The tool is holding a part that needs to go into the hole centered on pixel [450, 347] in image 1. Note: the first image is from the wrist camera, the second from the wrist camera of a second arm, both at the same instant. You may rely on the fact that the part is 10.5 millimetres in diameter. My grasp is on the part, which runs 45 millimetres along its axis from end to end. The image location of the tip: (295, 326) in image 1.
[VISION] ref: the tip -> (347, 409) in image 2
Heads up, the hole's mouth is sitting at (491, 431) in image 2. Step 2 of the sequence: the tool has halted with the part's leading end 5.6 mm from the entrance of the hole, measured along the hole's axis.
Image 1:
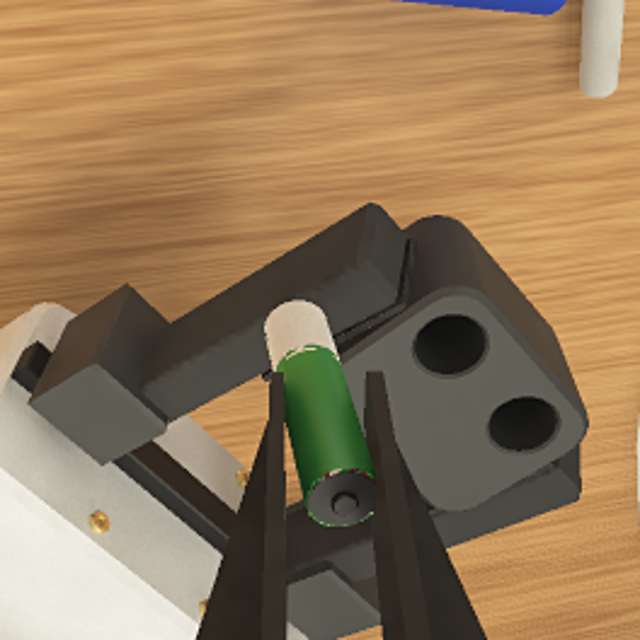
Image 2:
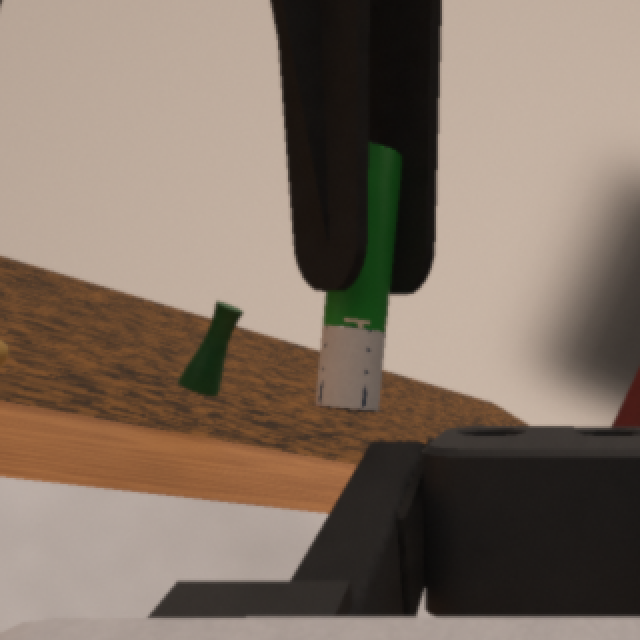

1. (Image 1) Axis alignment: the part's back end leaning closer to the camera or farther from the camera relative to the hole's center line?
Farther

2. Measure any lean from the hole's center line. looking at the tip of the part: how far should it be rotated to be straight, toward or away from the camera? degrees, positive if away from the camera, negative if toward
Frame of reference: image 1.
+2°

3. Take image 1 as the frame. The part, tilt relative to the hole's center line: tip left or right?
Left

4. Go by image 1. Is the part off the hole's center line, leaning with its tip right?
No

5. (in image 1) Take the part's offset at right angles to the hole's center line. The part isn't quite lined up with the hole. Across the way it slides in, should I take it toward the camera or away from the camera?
away

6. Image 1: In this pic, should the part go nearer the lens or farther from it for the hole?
Farther

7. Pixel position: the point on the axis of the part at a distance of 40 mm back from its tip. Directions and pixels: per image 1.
(338, 480)

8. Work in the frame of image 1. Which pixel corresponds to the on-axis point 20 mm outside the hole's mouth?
(466, 414)

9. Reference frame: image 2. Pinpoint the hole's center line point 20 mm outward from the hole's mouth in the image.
(490, 326)

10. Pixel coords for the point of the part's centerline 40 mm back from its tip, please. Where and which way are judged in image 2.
(369, 174)

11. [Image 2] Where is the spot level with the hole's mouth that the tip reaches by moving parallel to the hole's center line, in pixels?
(347, 442)

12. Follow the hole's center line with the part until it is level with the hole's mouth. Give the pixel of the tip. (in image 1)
(294, 309)
